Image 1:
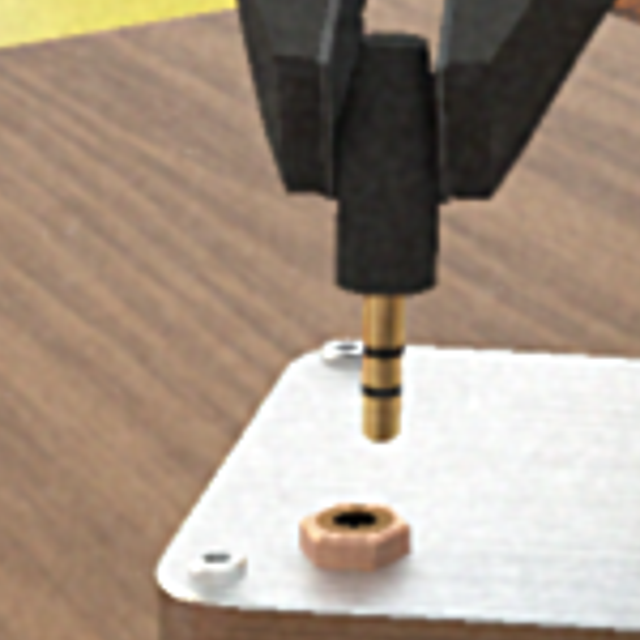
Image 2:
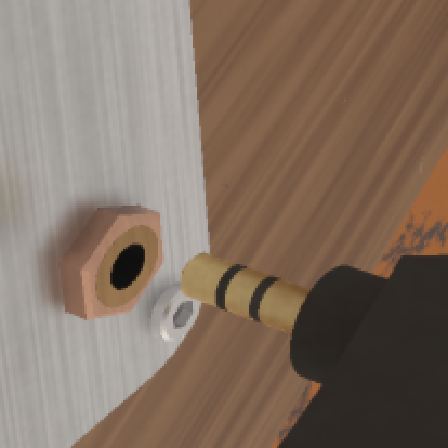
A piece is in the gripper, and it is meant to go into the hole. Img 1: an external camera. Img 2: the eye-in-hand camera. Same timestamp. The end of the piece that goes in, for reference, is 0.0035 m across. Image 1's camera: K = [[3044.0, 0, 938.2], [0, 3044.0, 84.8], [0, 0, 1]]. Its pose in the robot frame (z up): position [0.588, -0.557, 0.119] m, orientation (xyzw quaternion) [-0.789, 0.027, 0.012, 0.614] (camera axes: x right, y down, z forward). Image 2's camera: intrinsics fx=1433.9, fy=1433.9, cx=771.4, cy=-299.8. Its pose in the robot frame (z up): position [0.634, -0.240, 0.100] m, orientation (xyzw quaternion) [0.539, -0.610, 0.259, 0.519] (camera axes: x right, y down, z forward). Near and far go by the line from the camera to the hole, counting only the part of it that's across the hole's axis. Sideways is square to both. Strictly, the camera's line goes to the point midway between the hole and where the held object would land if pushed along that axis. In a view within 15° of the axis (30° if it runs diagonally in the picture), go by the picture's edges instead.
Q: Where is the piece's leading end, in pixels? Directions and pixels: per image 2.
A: (191, 272)
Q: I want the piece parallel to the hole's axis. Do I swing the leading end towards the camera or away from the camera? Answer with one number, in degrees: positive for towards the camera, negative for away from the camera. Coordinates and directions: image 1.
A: 0
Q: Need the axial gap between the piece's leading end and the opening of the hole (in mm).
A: 7.4 mm
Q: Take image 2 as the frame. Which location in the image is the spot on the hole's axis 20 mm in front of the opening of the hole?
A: (317, 336)
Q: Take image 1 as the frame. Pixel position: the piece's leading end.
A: (380, 438)
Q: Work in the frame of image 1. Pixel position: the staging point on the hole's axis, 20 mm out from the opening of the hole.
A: (357, 297)
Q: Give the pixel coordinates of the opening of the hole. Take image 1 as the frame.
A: (355, 519)
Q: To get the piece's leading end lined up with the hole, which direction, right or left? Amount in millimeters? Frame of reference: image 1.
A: left, 2.0 mm
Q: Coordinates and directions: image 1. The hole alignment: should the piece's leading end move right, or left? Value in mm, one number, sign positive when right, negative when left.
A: -2.0
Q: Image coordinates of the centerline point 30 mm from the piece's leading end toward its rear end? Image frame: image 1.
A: (392, 96)
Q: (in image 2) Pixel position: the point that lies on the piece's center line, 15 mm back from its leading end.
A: (337, 324)
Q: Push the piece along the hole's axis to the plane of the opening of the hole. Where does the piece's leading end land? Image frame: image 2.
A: (123, 247)
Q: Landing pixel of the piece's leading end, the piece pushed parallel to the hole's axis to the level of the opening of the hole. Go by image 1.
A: (379, 520)
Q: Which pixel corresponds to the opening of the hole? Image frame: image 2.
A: (127, 266)
